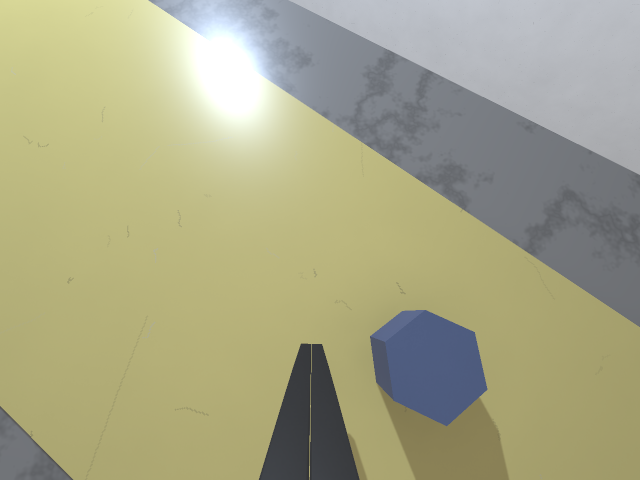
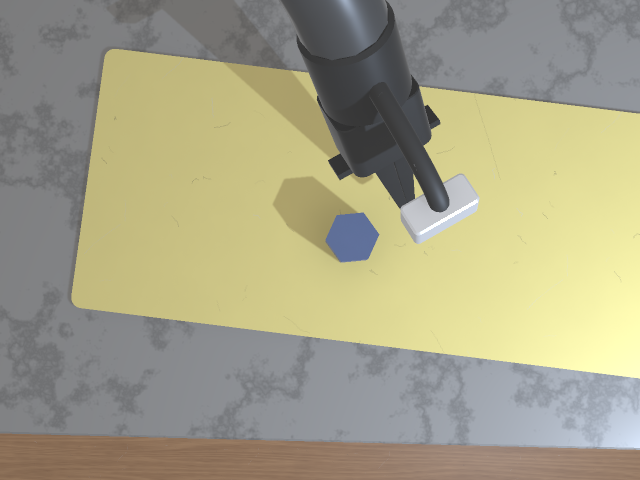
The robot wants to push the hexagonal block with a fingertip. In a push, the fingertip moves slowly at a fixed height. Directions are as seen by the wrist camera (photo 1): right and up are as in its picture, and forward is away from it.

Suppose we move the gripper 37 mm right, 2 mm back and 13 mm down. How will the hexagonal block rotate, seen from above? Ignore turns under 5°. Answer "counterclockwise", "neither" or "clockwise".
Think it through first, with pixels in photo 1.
The push goes from (311, 356) to (398, 388).
In photo 1, it goes mostly right.
The center of mass is at (421, 359). Projected to the push's height, it's at (429, 362).
The push's line passes below the center of mass.
Pushing right, below the center of mass, turns it counterclockwise.
Answer: counterclockwise

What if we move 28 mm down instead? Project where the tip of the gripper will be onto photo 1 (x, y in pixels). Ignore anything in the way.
(311, 422)
